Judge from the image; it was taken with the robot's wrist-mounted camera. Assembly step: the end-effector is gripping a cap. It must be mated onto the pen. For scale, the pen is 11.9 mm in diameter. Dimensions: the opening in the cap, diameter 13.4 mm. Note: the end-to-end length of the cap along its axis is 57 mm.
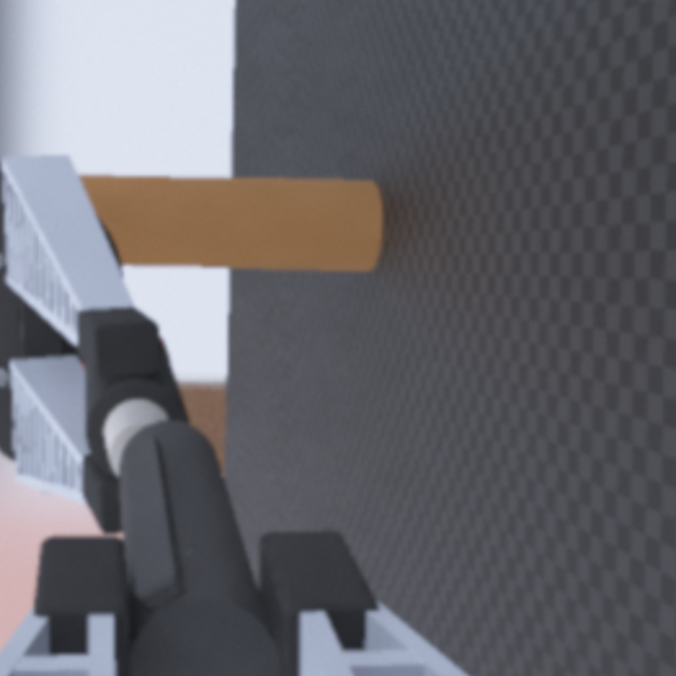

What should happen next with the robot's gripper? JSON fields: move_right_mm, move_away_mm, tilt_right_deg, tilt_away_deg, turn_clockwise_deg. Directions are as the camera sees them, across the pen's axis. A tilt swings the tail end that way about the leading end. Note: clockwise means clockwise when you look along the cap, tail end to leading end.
{"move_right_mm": -4.0, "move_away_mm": 0.2, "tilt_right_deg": 1, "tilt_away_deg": -2, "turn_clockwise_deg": 0}

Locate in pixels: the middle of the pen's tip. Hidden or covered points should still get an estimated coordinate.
(144, 472)

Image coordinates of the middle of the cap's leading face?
(168, 467)

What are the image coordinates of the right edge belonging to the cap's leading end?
(217, 458)

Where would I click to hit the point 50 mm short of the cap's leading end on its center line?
(198, 634)

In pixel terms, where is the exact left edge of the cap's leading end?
(119, 475)

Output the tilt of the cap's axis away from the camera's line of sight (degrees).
21.8°

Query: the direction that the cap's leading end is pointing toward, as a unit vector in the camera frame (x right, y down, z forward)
[0.02, -0.17, 0.99]

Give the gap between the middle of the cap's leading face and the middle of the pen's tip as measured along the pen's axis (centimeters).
0.0 cm

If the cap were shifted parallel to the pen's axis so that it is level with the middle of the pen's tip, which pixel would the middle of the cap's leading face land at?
(168, 466)
